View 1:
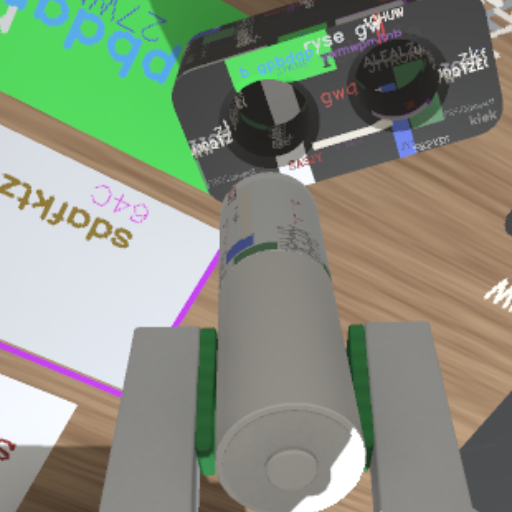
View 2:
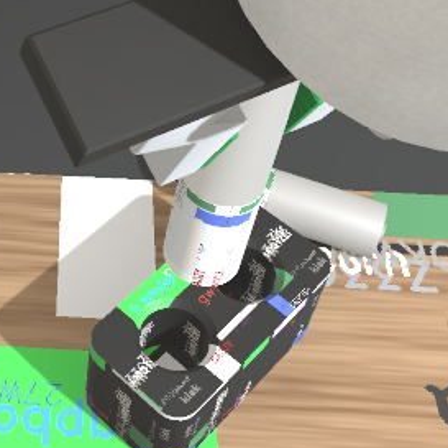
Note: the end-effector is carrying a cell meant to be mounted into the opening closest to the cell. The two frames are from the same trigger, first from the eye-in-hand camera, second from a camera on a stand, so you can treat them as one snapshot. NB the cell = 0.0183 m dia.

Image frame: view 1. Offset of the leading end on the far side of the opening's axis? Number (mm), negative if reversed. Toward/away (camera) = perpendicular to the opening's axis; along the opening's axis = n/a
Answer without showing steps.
2.9
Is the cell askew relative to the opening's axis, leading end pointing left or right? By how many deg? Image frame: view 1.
Left, 3°
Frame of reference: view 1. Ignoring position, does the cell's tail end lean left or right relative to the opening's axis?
Right
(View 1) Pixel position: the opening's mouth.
[269, 122]
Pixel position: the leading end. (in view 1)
[269, 215]
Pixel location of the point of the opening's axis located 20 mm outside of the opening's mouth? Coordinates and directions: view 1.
[269, 157]
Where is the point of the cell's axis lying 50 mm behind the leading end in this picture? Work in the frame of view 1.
[284, 384]
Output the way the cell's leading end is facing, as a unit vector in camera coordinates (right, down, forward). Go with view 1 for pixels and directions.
[-0.07, -0.49, 0.87]
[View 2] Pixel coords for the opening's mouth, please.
[175, 334]
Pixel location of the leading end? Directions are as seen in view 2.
[201, 254]
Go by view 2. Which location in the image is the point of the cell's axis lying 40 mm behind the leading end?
[233, 139]
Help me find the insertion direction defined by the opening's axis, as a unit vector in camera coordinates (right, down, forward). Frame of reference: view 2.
[0.00, 0.71, 0.71]
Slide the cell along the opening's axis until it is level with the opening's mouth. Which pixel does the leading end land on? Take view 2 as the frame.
[180, 343]
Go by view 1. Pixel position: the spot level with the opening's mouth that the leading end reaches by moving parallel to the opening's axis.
[269, 134]
